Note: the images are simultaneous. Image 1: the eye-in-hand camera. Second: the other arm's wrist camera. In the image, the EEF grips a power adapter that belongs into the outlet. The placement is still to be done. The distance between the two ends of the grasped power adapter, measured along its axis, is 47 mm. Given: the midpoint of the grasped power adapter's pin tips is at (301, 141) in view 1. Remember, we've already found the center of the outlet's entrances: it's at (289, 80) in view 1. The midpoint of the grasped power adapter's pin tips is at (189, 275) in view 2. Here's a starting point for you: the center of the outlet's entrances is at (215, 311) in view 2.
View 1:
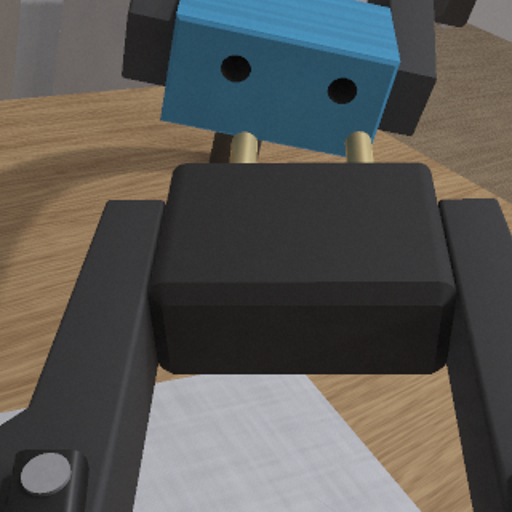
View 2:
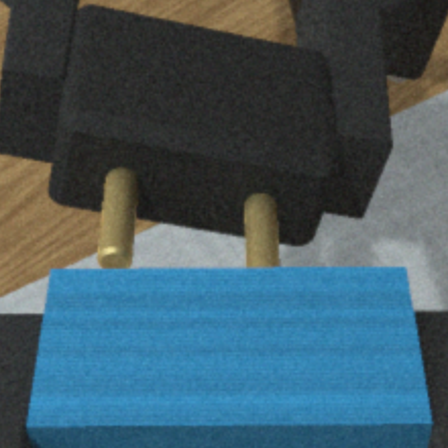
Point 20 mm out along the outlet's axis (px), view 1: (288, 142)
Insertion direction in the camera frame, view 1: [0.01, -0.63, 0.78]
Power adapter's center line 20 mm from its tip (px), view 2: (192, 175)
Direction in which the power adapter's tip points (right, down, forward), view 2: [0.00, 0.74, -0.67]
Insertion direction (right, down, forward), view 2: [0.00, 0.74, -0.67]
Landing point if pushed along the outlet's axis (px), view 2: (188, 340)
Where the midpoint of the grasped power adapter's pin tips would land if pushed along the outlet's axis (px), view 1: (301, 107)

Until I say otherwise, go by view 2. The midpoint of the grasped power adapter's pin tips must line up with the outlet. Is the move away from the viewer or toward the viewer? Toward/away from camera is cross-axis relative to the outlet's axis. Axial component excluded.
Toward

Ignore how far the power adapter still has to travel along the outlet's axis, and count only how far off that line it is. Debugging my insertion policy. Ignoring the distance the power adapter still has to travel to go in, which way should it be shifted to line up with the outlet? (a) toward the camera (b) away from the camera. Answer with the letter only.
a

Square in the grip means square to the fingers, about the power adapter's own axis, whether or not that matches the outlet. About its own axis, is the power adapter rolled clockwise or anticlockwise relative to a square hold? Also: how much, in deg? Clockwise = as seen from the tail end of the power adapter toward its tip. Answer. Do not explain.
0.0 degrees

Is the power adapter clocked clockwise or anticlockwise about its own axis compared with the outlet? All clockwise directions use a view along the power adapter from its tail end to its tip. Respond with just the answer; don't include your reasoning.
Anticlockwise

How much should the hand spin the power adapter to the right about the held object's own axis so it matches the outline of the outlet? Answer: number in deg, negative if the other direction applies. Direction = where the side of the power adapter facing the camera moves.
-13.5

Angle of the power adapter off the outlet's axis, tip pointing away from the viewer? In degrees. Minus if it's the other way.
0.0

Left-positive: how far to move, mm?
-3.1 mm

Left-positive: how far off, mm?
3.1 mm

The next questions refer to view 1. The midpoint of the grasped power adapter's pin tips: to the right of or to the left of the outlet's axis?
Right

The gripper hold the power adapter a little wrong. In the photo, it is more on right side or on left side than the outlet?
Right side
